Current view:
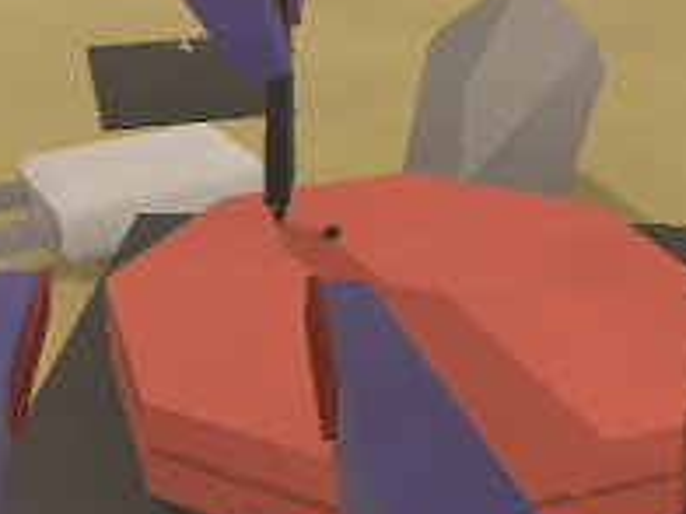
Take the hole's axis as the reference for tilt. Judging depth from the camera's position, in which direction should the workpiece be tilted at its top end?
Away from the camera's position
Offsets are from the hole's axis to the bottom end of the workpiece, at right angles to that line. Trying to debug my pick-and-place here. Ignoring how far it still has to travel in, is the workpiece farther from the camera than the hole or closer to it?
Farther
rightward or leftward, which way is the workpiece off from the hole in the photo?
leftward
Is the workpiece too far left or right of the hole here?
left
